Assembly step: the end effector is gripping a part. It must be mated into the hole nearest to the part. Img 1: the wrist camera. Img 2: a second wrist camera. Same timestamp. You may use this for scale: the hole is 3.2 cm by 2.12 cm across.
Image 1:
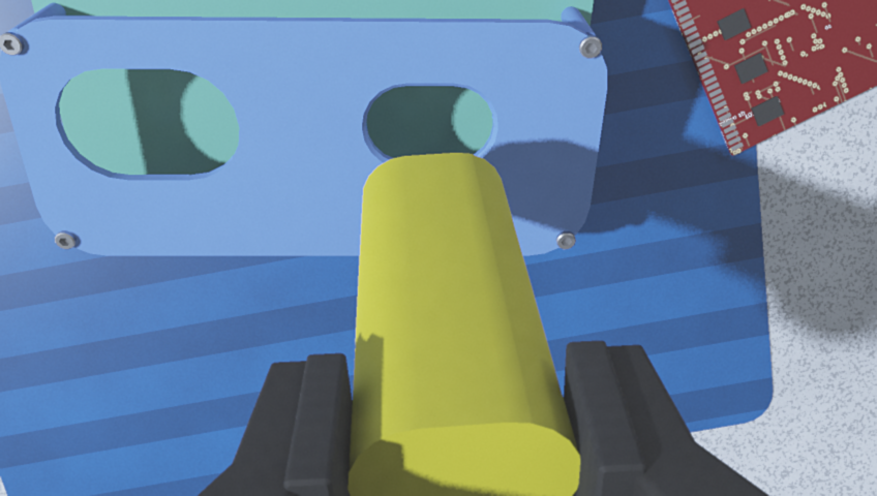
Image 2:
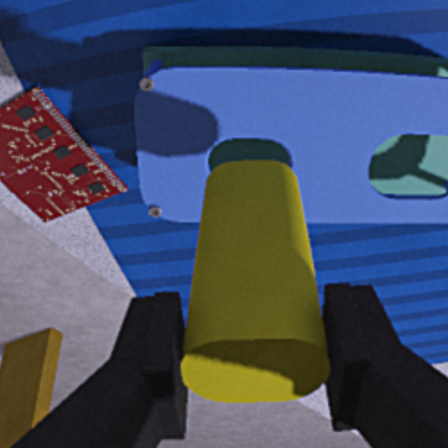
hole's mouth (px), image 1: (430, 127)
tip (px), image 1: (433, 196)
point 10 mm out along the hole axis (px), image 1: (431, 144)
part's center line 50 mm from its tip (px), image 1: (449, 340)
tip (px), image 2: (251, 188)
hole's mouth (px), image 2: (248, 164)
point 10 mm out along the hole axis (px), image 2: (249, 176)
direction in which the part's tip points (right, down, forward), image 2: [0.02, -0.53, 0.85]
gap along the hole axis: 0.0273 m
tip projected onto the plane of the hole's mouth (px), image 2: (249, 153)
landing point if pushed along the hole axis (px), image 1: (430, 144)
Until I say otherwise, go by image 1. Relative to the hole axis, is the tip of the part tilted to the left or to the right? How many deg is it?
left, 2 deg
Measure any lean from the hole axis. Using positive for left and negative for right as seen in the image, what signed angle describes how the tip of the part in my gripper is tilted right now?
2°
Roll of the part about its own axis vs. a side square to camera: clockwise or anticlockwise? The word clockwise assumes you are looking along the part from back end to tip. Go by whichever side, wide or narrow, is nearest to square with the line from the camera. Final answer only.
clockwise
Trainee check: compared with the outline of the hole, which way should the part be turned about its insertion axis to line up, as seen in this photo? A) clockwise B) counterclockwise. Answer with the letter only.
A
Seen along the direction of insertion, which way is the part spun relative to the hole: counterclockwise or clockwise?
It's spun counterclockwise.
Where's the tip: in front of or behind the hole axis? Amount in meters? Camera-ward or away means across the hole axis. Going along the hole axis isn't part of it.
behind, 0.0046 m
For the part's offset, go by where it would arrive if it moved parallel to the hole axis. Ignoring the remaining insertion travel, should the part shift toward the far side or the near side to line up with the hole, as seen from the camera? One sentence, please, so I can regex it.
It should shift toward the near side.
